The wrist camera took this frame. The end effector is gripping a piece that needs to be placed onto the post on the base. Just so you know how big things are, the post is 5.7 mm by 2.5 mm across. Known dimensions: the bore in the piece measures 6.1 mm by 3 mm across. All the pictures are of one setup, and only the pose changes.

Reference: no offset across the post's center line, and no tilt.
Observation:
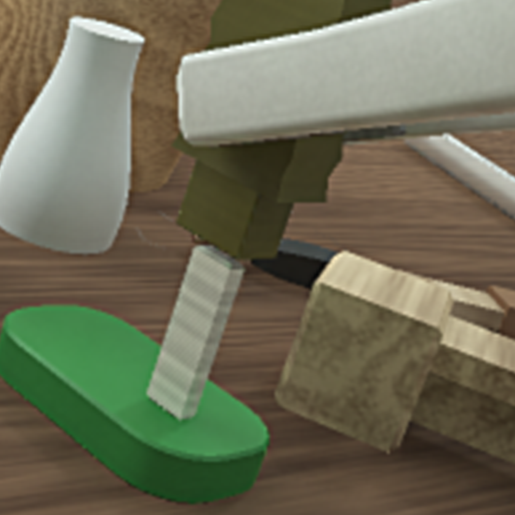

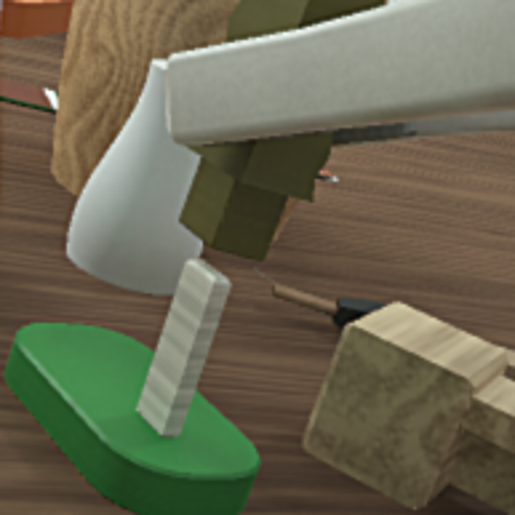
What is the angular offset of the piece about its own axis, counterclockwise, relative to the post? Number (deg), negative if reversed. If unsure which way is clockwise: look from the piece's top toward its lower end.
-13
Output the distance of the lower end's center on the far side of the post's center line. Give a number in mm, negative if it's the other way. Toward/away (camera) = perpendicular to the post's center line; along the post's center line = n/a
0.2
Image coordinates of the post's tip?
[209, 268]

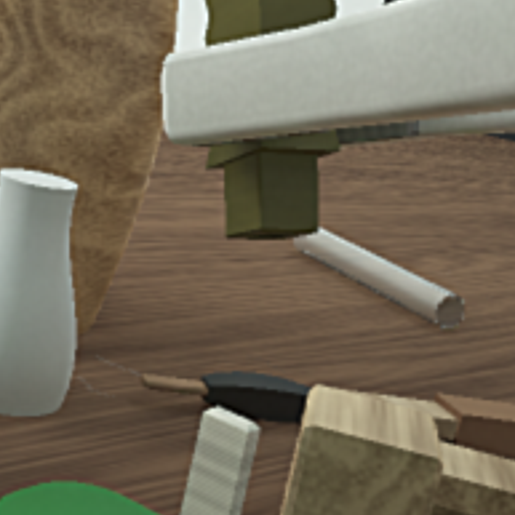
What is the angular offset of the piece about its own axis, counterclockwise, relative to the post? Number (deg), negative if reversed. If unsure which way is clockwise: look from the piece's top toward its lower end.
-37
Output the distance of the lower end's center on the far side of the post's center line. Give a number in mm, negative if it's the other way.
4.5
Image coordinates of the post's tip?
[232, 416]

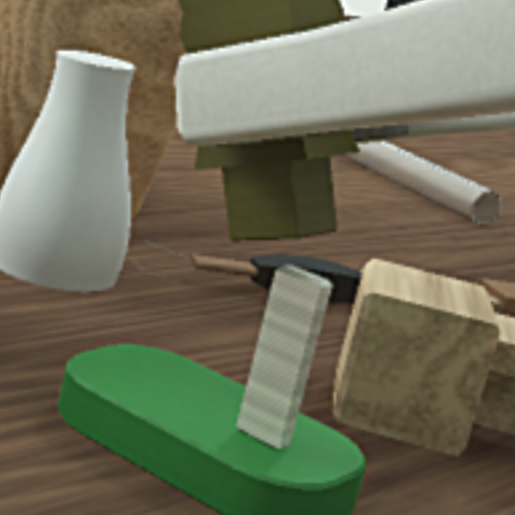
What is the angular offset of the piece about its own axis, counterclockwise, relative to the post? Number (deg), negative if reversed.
-9
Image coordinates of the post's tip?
[305, 272]

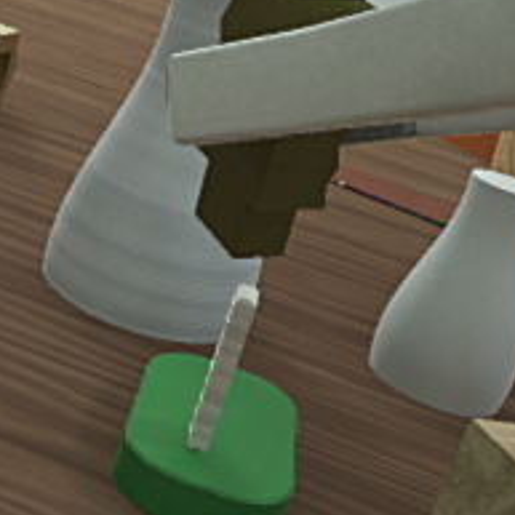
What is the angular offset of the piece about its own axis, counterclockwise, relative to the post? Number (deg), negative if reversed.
36
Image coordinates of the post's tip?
[248, 292]

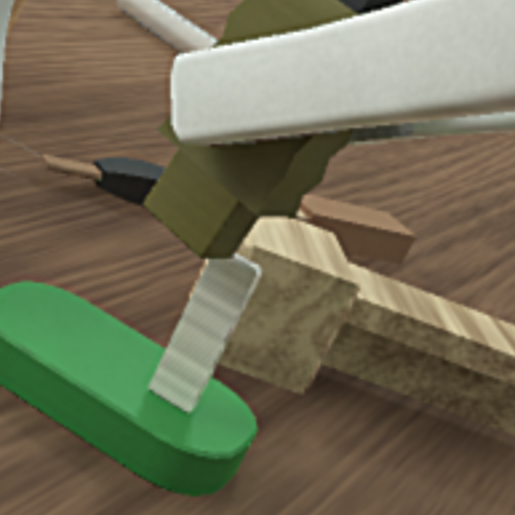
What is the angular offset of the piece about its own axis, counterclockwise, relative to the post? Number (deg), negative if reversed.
-15
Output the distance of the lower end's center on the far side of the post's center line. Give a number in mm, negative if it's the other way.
-2.8
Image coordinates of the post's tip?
[239, 257]

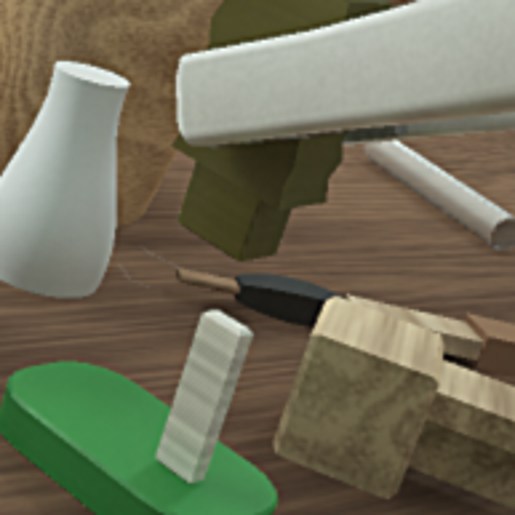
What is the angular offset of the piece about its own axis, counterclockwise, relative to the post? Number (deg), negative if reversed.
0
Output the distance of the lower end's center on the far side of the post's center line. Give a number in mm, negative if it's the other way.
2.0
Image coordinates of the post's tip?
[228, 319]

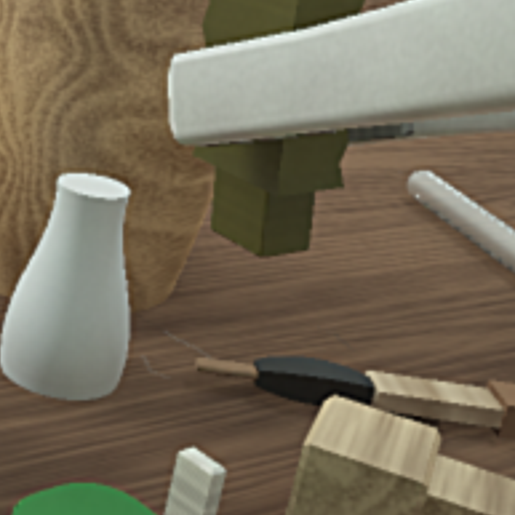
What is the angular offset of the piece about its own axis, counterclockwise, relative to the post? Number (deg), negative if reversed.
-12
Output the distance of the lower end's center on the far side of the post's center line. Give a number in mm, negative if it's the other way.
-1.0
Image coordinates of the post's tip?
[202, 458]
